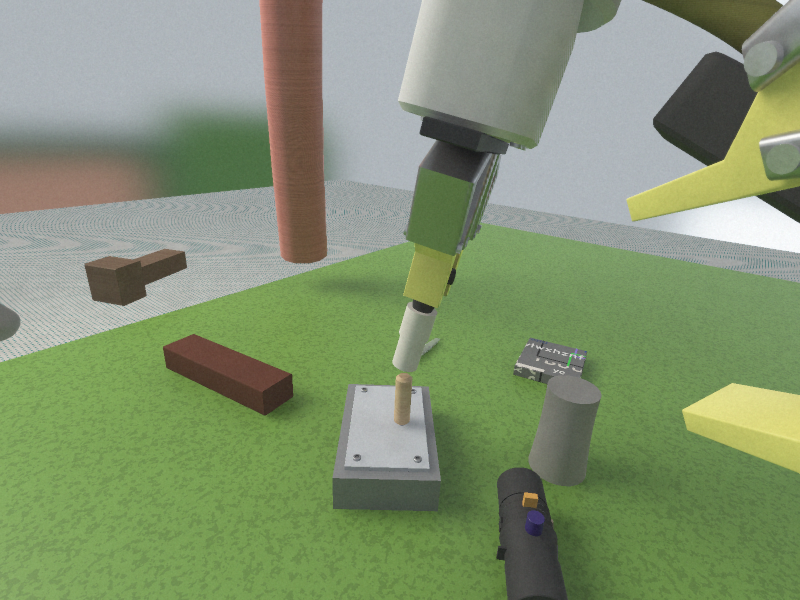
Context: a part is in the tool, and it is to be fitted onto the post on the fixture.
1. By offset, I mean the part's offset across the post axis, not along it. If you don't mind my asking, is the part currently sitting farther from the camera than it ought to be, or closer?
farther
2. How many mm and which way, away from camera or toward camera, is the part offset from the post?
2.3 mm away from the camera.
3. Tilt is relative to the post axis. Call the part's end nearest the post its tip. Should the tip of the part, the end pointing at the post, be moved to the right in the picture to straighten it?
Yes
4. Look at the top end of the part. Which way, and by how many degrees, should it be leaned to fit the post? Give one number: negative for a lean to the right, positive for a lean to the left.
+12°
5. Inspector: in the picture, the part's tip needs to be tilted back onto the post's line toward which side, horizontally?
Right
